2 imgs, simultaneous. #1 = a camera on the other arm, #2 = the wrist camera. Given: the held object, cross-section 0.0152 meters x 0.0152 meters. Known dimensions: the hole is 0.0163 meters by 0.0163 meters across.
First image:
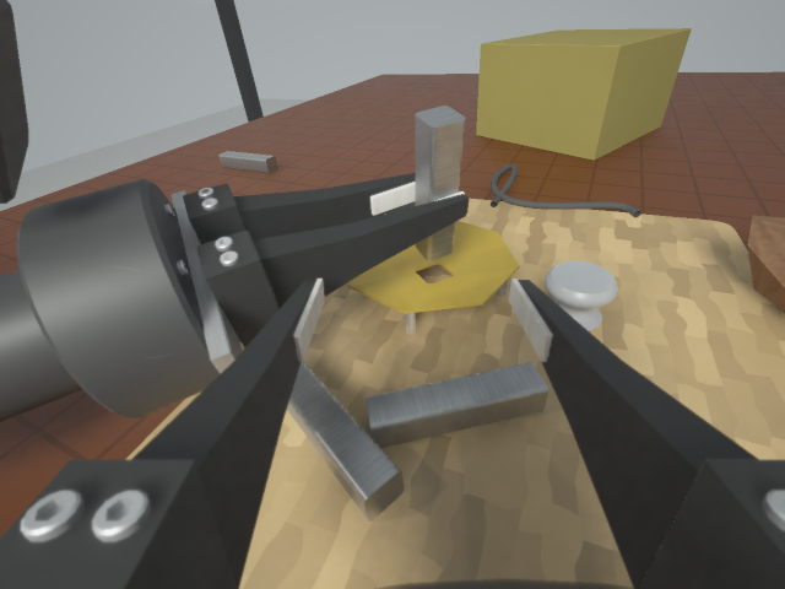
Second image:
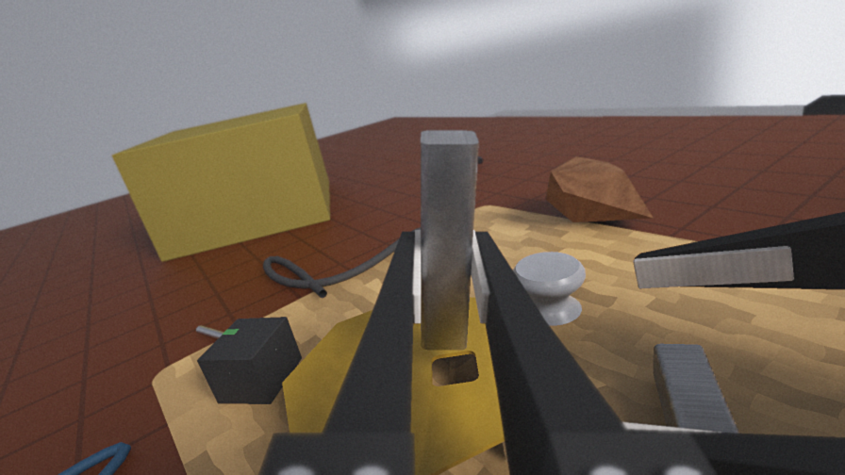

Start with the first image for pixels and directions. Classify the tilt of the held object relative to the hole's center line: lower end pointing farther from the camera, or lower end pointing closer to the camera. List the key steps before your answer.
If it were straight, the held object would be seen about 59° from end-on
It's seen about 48° from end-on
Its top leans 59 - 48 = 11° closer to the camera, so its lower end points farther from the camera
So: farther
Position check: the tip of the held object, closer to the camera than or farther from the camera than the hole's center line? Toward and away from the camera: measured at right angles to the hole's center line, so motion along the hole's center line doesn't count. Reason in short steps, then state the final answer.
The first image: lower end at x=433, y=248, hole at x=434, y=272
The second image: lower end at x=443, y=335, hole at x=454, y=367
Let g be the gap along the axis, d the offset away from the first image's camera, and s the offset to the right in the first image
s ≈ 0.0 mm
In the first image it looks 12.3 mm out along the axis: 0.83 g + 0.56 d = 12.3
In the second image it looks -1.4 mm across the axis (right is positive): -0.81 d + 0.58 s = -1.4
Solving: g = 13.7 mm, d = 1.7 mm
So: farther
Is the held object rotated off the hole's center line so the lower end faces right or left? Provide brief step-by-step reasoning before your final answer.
Lower end at x=433, y=248
50 mm back along its center line: x=438, y=158
If it were straight, that would be at x=432, y=149
The difference has a component of 5.7 px right
At about 2.35 px/mm, that's 5.7 / 2.35 = 2.4 mm
Its top leans asin(2.4 / 50) = 3° that way, so its lower end points left
So: left
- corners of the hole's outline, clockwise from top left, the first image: x=413, y=270, x=438, y=260, x=455, y=274, x=429, y=285
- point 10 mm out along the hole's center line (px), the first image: x=433, y=256
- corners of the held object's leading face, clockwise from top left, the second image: x=421, y=321, x=464, y=321, x=467, y=350, x=420, y=349
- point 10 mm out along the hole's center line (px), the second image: x=449, y=344
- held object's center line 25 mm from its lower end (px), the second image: x=445, y=272
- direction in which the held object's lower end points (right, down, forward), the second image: [0.00, 0.89, 0.45]
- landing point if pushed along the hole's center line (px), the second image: x=450, y=366
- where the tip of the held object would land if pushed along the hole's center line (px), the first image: x=434, y=270
